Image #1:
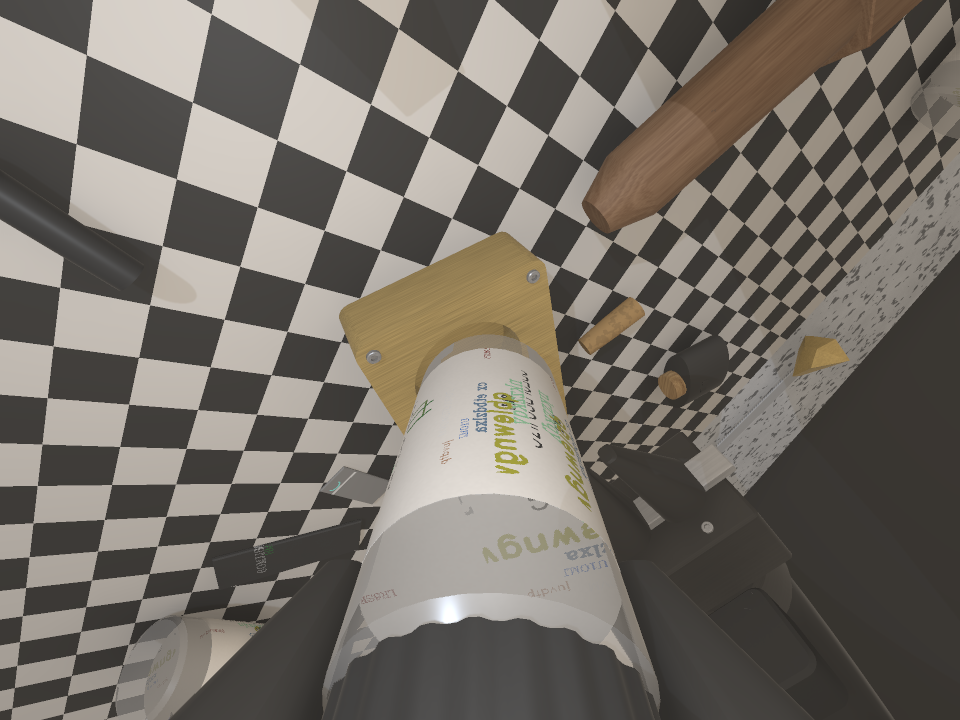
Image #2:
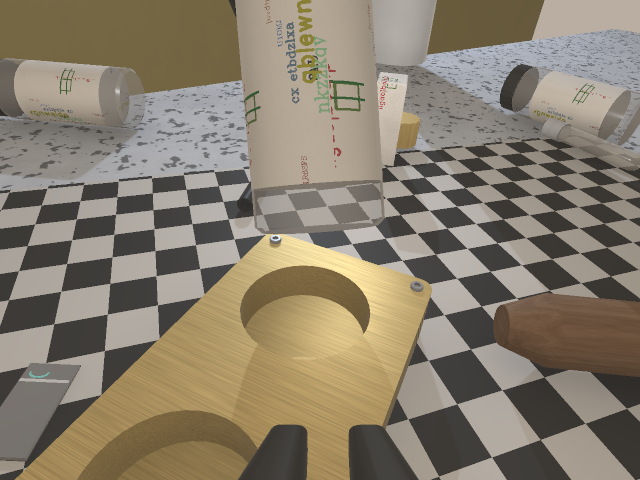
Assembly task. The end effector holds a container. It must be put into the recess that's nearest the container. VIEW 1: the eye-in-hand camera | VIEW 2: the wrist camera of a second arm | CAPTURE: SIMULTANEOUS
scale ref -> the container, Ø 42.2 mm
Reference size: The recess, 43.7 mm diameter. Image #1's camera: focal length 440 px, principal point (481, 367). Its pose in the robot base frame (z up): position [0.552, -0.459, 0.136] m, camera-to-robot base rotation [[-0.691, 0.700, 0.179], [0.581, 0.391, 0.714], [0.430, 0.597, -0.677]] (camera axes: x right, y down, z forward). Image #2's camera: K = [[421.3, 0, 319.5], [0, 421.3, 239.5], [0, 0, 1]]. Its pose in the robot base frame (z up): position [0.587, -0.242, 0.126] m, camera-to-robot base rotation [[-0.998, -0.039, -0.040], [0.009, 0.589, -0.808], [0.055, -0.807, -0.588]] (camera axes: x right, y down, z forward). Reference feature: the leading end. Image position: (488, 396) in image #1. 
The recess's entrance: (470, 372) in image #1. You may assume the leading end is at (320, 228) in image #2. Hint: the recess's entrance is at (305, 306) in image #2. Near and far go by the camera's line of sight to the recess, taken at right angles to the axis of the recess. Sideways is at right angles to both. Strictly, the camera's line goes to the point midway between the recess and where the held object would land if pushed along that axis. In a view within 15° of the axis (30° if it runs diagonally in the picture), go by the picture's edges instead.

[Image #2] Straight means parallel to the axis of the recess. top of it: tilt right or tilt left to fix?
right
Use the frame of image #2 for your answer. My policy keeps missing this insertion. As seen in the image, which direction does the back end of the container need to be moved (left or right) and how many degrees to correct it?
Right, 8 degrees
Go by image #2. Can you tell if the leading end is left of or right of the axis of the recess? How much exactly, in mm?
3 mm right
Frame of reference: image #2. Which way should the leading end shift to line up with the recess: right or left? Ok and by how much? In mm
3 mm left
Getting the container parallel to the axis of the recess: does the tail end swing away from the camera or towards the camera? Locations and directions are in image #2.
towards
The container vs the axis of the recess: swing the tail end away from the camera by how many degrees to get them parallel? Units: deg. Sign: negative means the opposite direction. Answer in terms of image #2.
-31
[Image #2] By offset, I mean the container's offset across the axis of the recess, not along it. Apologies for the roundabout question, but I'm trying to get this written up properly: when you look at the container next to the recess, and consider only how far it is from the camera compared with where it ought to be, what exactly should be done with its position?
Move it closer to the camera
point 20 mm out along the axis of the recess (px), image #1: (495, 407)
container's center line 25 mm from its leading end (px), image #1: (488, 438)
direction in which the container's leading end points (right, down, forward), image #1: [0.01, -0.39, 0.92]
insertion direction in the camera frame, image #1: [-0.43, -0.60, 0.68]
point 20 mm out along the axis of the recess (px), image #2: (307, 260)
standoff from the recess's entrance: 24 mm
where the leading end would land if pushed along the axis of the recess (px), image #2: (316, 283)
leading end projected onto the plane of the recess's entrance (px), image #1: (457, 351)
